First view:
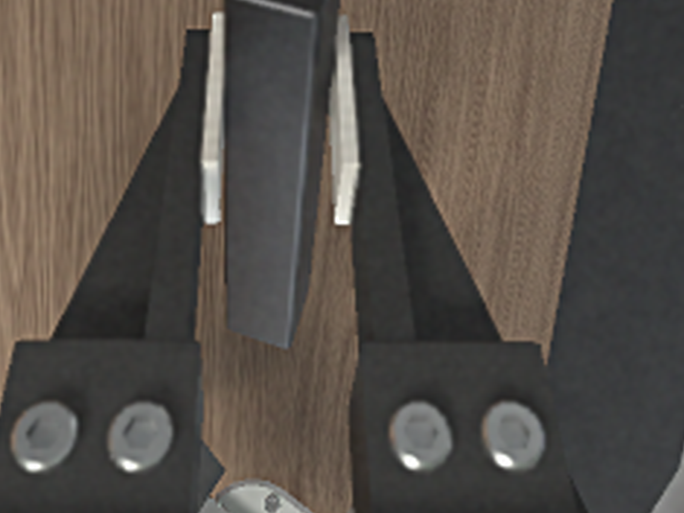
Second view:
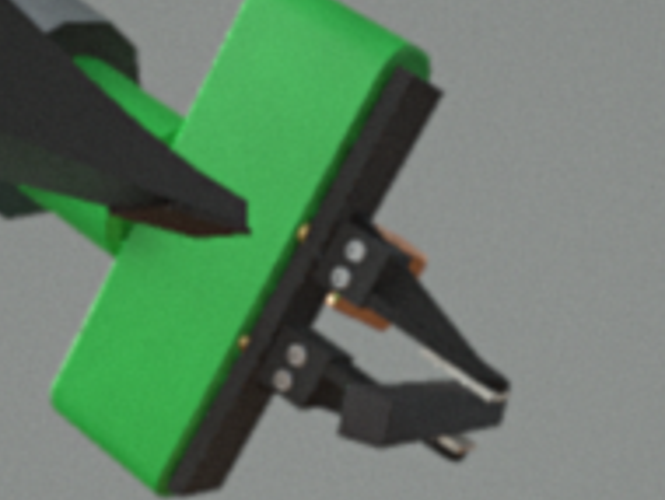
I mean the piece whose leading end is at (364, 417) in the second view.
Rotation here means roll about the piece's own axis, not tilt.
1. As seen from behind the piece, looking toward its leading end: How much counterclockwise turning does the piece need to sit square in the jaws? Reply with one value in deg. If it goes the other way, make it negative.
18.0
